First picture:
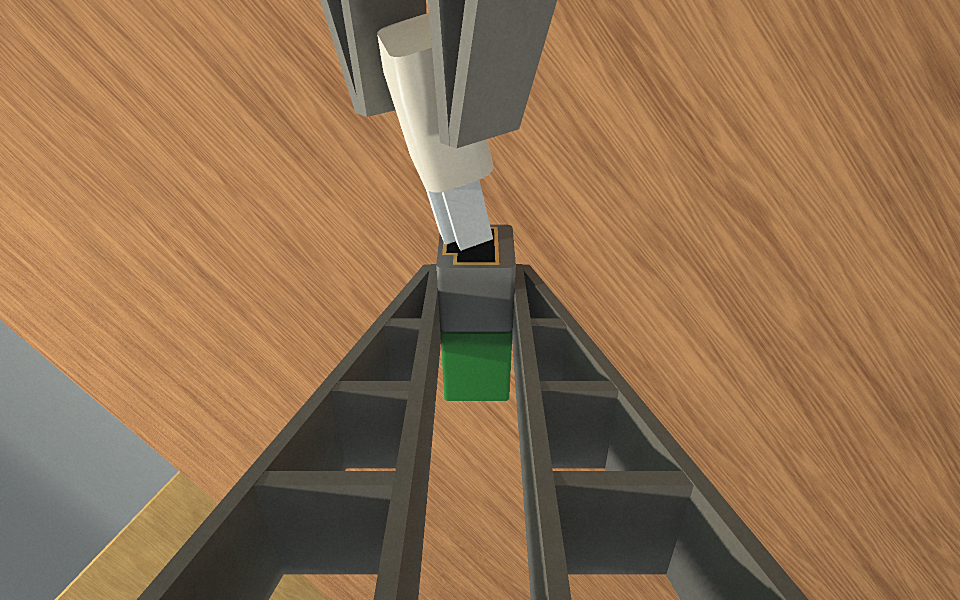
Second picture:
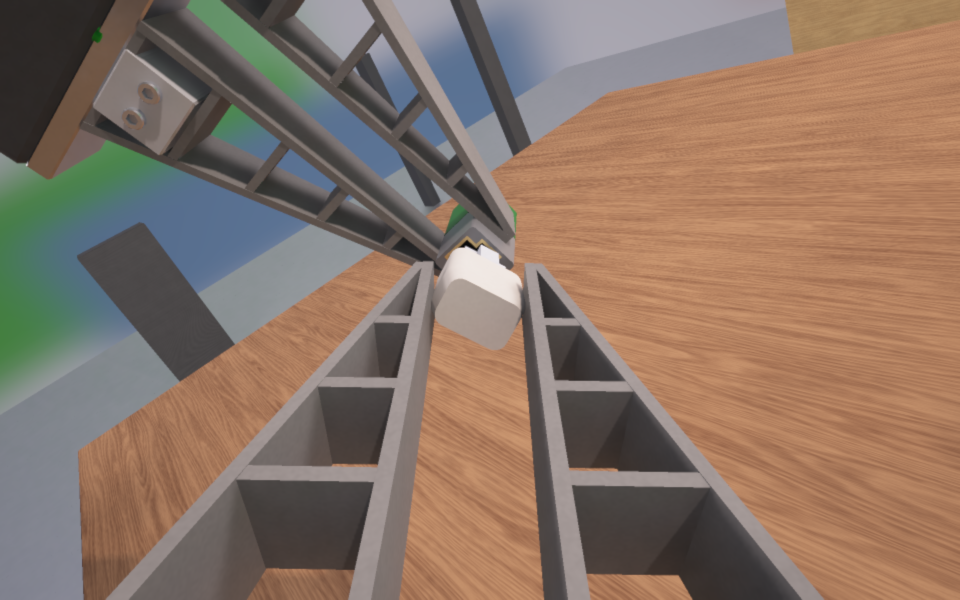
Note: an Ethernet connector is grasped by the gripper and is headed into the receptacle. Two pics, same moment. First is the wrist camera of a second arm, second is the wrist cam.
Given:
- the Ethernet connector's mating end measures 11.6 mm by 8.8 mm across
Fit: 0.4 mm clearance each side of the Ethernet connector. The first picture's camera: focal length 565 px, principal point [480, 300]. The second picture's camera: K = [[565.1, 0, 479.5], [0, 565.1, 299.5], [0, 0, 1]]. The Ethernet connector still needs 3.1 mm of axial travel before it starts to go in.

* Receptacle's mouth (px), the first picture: [476, 245]
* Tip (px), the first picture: [468, 229]
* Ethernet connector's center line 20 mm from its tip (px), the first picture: [444, 137]
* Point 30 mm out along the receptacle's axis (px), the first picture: [475, 92]
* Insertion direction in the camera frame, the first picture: [0.00, 0.78, 0.62]
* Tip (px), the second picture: [479, 267]
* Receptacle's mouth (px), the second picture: [474, 263]
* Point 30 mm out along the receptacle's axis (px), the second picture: [462, 323]
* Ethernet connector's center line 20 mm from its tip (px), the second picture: [478, 289]
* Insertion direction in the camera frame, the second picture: [0.08, -0.50, 0.87]
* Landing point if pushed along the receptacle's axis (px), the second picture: [480, 262]
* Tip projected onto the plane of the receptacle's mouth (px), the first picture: [468, 242]
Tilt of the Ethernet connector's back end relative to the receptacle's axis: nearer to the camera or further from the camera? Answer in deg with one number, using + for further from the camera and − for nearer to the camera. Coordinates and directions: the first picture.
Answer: -5.5
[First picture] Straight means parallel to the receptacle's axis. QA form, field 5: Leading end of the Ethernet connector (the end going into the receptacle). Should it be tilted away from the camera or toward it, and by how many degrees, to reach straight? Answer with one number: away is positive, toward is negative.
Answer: -5.5°
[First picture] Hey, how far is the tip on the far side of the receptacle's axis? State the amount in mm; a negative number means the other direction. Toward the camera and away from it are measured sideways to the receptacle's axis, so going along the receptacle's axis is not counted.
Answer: 1
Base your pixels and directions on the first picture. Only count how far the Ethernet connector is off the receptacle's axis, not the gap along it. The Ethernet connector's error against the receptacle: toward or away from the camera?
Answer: Away
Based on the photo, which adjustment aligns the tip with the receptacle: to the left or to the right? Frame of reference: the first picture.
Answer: Right
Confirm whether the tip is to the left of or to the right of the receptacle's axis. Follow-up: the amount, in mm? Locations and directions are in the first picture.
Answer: 1 mm left
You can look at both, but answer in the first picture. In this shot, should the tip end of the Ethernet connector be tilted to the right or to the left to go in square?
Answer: It should be tilted to the left.
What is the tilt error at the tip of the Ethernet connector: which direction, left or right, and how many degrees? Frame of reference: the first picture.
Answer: Right, 11.5°
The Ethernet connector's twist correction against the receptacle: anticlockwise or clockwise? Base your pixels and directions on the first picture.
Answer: The twist correction is clockwise.
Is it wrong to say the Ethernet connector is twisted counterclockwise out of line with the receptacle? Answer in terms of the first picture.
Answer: No
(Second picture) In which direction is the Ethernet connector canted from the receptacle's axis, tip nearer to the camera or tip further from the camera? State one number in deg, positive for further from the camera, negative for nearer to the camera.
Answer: 12.6
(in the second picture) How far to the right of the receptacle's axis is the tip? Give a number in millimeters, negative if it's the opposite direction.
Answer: 2
